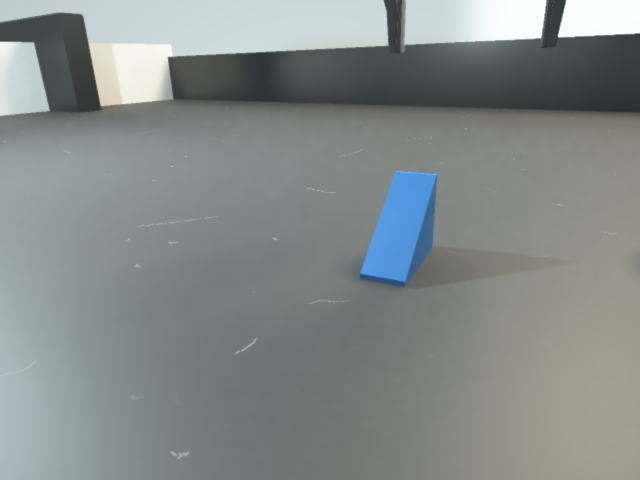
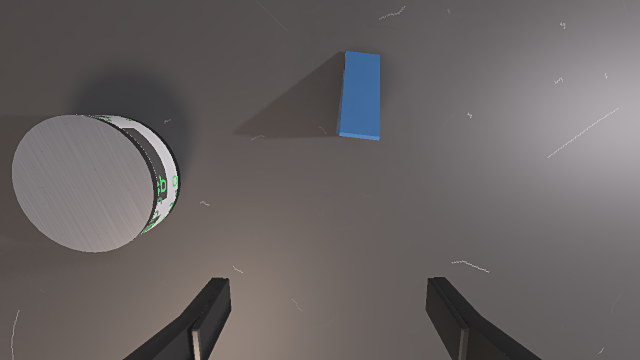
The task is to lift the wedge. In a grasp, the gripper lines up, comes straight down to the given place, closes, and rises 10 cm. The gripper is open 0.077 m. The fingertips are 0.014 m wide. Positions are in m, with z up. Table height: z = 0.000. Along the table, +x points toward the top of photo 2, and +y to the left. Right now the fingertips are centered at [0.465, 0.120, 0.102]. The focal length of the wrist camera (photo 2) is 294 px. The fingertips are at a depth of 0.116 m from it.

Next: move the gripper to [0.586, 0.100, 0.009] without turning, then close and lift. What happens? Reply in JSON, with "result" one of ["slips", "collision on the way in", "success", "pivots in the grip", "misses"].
{"result": "misses"}

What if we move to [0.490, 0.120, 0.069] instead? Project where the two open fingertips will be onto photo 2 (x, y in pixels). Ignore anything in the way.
[248, 207] and [406, 207]

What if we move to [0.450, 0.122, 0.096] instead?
[233, 317] and [414, 316]
